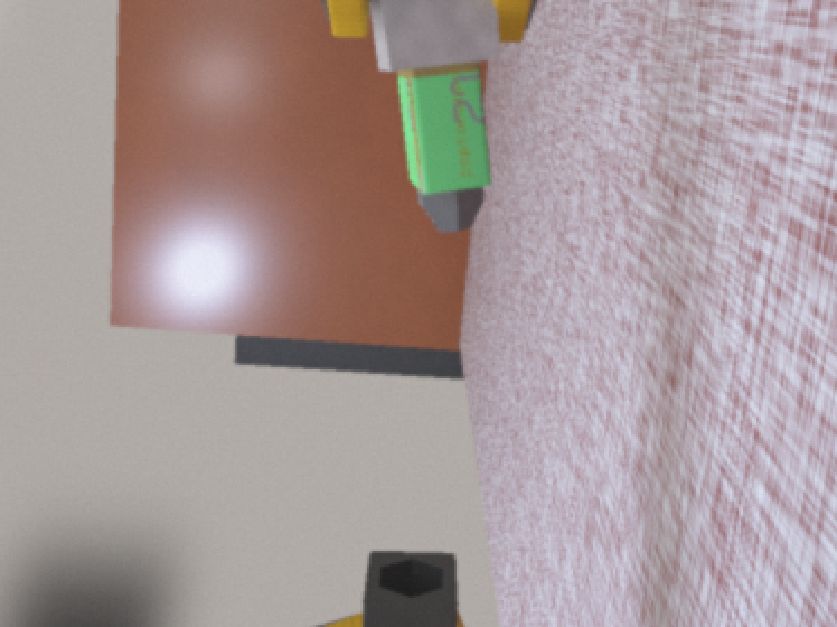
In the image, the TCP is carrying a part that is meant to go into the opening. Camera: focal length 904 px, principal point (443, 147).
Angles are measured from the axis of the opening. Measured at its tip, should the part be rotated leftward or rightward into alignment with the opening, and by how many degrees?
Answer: Leftward, 8°
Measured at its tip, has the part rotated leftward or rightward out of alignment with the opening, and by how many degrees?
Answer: Rightward, 8°
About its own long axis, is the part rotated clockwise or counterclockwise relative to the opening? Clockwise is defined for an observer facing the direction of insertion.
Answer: counterclockwise
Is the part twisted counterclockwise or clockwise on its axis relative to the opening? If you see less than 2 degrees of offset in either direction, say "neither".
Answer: counterclockwise
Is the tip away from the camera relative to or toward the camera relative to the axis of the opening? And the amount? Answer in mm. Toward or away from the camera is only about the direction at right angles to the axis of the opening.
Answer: away, 1 mm
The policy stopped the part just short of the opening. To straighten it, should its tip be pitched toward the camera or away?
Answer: Its tip should be pitched toward the camera.
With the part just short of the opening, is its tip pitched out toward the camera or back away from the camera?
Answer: Back away from the camera
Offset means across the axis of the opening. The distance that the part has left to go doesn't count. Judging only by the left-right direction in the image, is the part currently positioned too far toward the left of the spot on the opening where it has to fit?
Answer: No
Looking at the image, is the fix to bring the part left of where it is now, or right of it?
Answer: The fix is to bring it left.
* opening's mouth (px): (411, 577)
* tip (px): (454, 228)
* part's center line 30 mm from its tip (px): (434, 55)
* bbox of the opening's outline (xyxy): [379, 559, 443, 596]
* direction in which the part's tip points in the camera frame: [0.11, 0.99, 0.11]
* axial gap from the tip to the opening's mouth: 63 mm
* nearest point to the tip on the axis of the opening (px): (423, 227)
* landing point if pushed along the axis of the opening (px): (441, 576)
